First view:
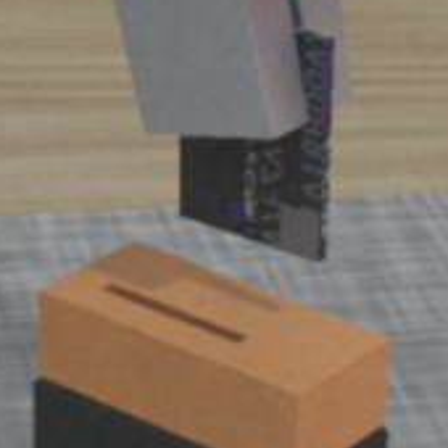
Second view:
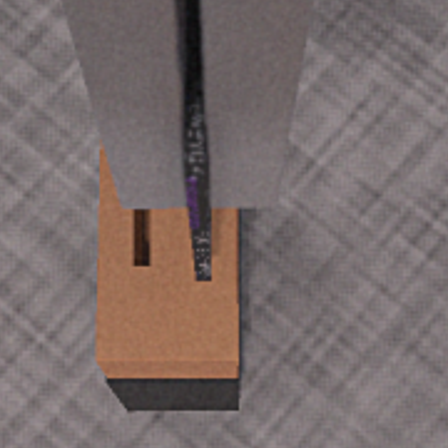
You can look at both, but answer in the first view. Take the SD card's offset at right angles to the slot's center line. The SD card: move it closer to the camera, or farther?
Closer
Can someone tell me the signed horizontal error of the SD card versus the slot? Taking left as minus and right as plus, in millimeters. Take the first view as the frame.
+10.5 mm
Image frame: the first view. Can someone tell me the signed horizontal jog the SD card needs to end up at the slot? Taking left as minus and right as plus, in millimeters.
-10.5 mm
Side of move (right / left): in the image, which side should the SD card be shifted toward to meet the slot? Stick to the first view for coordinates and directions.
Left
